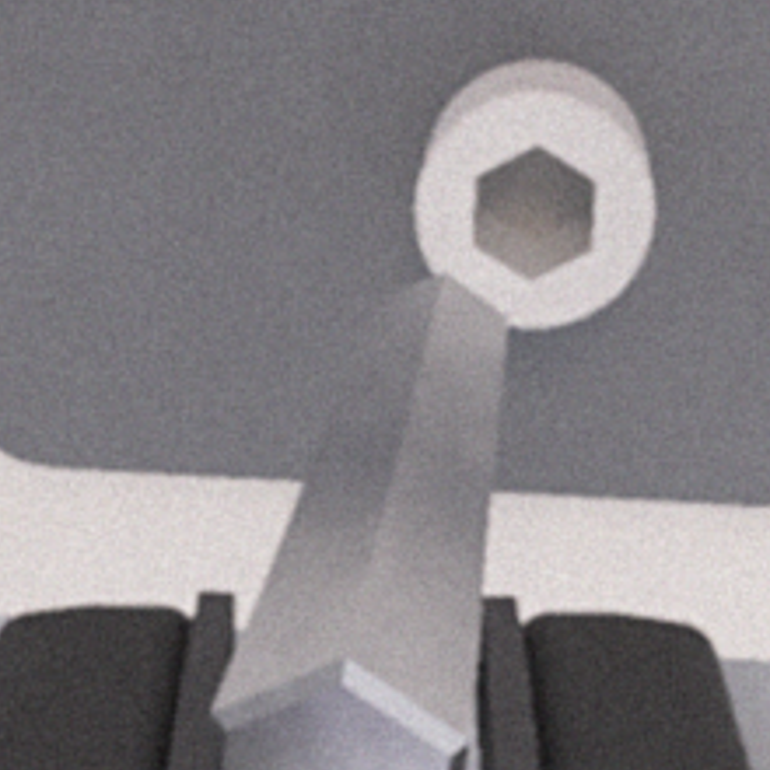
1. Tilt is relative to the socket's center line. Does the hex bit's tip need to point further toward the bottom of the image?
No
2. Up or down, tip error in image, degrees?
Down 5°
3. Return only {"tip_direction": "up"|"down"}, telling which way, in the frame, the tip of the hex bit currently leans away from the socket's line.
{"tip_direction": "down"}
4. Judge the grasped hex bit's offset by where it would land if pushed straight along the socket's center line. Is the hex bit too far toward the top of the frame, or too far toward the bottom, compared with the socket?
Too far toward the bottom
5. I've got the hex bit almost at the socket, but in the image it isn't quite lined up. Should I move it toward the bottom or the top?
top
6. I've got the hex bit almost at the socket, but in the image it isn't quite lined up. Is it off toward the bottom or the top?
bottom
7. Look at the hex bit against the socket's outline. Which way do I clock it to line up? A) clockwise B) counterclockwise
B
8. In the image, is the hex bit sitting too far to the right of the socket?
No
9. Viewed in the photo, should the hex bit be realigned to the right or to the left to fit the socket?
Right
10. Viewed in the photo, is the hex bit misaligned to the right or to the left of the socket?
Left
